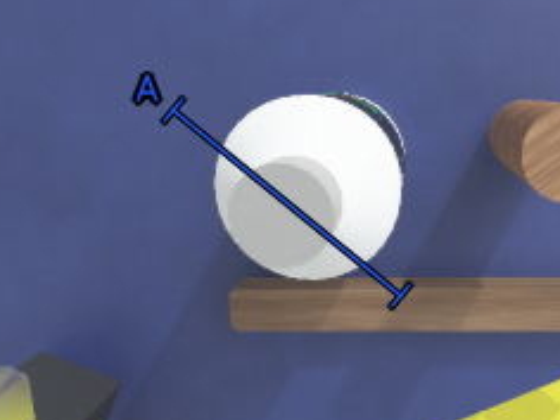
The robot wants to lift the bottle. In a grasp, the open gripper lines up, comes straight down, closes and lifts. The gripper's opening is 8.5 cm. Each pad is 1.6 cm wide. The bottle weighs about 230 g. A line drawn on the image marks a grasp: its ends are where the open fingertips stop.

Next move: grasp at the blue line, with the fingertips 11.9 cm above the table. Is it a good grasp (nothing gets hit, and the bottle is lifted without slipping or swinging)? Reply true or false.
true
